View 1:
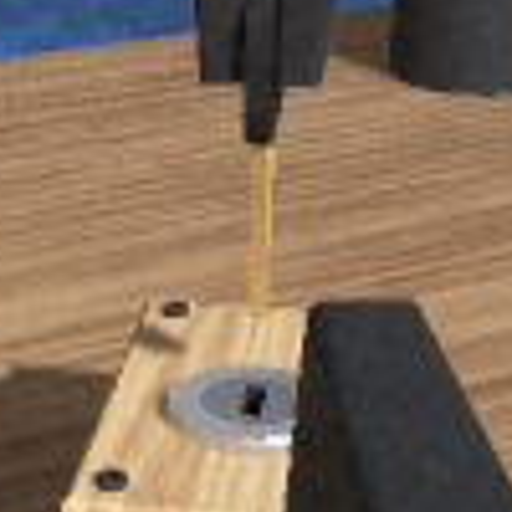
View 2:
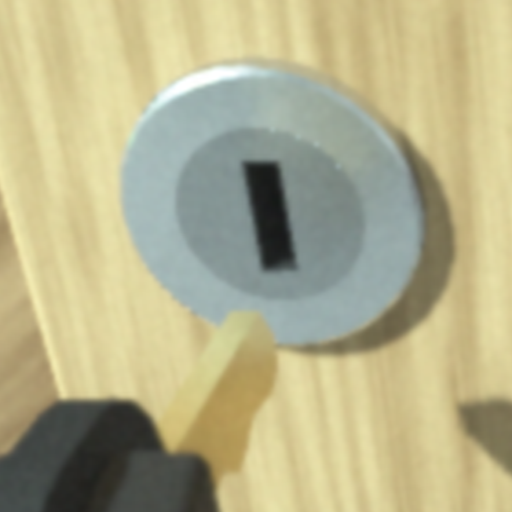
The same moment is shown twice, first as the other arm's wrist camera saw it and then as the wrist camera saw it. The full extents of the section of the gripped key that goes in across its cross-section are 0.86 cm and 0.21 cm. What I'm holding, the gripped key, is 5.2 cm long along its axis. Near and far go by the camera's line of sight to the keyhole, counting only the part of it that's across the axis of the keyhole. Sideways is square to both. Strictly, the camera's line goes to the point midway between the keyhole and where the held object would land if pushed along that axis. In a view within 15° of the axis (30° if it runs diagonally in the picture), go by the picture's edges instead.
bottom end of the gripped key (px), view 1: (258, 314)
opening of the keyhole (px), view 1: (253, 400)
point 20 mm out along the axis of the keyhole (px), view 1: (260, 264)
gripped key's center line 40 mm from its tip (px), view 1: (267, 38)
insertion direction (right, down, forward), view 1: [0.02, 0.89, 0.45]
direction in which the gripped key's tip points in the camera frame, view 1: [0.06, 0.82, 0.57]
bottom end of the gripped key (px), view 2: (262, 351)
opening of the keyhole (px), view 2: (270, 216)
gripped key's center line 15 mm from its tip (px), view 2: (212, 438)
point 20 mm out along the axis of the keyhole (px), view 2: (211, 349)
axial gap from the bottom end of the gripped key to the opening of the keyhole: 10.3 mm
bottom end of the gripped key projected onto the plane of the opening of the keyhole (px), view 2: (288, 284)
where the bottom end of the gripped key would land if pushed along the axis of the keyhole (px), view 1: (254, 382)

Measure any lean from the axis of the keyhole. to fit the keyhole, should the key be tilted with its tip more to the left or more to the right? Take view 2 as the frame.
left

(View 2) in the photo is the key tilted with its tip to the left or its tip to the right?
right

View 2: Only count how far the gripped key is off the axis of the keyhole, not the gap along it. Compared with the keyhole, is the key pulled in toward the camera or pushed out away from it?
Pushed out

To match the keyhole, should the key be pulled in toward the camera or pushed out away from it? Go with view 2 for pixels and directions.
Pulled in

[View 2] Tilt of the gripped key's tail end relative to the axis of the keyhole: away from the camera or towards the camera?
towards

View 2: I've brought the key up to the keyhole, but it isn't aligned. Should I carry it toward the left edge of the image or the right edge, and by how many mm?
The left edge, 3.2 mm

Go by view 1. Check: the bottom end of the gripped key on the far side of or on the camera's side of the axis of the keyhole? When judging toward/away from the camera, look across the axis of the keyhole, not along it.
far side

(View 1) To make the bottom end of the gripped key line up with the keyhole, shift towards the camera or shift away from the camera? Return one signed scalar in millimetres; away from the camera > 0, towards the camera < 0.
-5.9

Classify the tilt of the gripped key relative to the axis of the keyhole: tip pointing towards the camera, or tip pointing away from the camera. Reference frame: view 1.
away

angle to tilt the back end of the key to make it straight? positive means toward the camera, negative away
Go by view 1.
-8°
